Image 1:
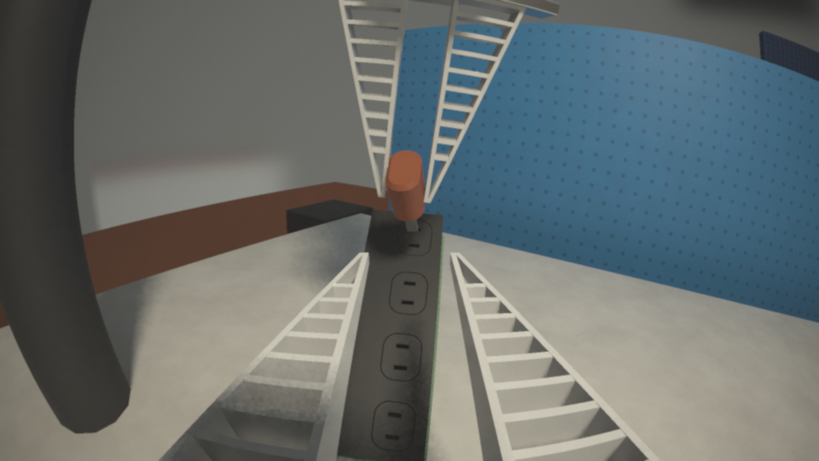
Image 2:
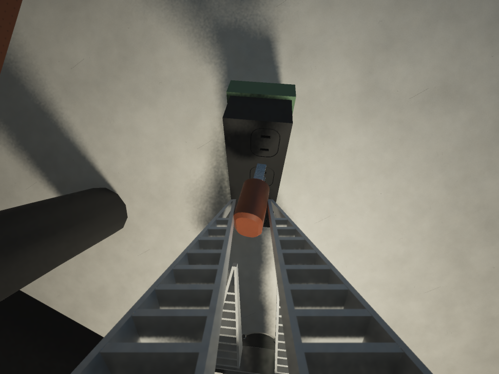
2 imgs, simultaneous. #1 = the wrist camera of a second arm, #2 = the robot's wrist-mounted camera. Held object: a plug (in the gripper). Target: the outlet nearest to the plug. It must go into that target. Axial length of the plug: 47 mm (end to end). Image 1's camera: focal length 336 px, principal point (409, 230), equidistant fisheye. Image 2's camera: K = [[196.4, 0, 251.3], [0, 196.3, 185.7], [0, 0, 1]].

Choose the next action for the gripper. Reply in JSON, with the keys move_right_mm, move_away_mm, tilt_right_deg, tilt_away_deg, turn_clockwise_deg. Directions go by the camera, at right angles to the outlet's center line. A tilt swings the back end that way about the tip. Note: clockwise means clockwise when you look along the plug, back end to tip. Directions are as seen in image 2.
{"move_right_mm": 0.4, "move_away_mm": -4.5, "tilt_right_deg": 6, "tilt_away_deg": 0, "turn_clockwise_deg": 1}
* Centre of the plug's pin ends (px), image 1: (413, 221)
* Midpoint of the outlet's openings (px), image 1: (414, 237)
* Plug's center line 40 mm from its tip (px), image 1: (404, 176)
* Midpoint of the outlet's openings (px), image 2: (264, 143)
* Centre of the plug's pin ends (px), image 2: (261, 170)
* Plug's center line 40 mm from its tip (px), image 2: (249, 218)
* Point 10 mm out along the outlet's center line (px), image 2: (264, 152)
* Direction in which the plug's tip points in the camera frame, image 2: [0.21, -0.76, 0.61]
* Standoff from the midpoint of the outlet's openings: 24.9 mm
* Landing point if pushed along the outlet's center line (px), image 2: (263, 148)
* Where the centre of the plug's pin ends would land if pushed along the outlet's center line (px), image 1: (413, 242)
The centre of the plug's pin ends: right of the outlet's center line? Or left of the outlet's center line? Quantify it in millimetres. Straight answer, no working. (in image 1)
Left, 0.9 mm
